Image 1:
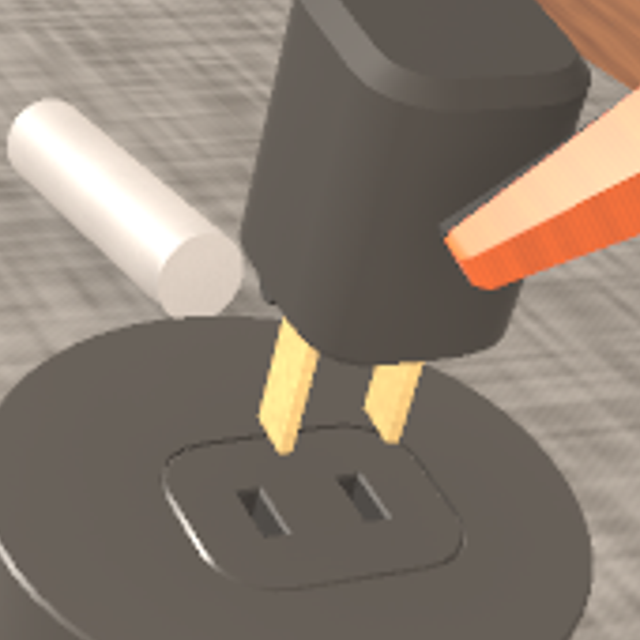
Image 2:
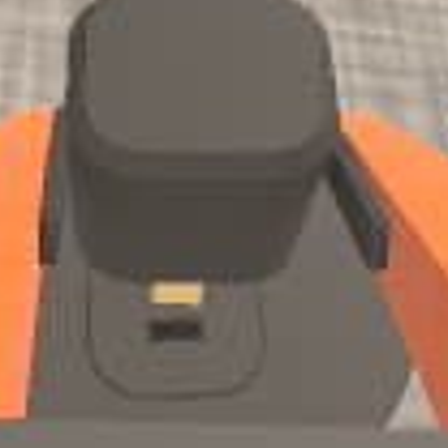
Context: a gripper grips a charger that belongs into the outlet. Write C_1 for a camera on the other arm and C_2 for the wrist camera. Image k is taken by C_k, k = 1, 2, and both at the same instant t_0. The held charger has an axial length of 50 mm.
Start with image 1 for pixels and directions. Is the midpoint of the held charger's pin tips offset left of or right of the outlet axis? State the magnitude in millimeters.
left, 0.6 mm
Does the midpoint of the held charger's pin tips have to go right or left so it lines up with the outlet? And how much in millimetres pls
right, 0.6 mm
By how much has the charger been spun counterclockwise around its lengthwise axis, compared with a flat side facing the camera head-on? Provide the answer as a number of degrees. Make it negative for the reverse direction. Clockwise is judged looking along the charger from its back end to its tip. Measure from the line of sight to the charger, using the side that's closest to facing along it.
32
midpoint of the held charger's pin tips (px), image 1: [327, 432]
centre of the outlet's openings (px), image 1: [313, 504]
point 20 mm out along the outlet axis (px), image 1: [353, 361]
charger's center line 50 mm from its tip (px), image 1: [446, 12]
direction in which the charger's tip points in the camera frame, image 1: [-0.10, 0.69, 0.72]
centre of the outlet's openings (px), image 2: [171, 288]
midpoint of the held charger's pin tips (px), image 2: [174, 256]
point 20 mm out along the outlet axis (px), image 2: [179, 234]
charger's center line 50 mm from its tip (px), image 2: [201, 68]
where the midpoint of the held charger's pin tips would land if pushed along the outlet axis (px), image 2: [171, 283]
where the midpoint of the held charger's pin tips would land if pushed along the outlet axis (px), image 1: [306, 505]
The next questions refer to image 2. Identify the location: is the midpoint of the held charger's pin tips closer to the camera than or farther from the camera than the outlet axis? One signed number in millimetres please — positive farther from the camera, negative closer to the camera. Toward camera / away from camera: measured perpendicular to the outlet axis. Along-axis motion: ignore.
0.8
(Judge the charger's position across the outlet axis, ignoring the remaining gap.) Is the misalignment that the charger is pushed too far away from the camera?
Yes
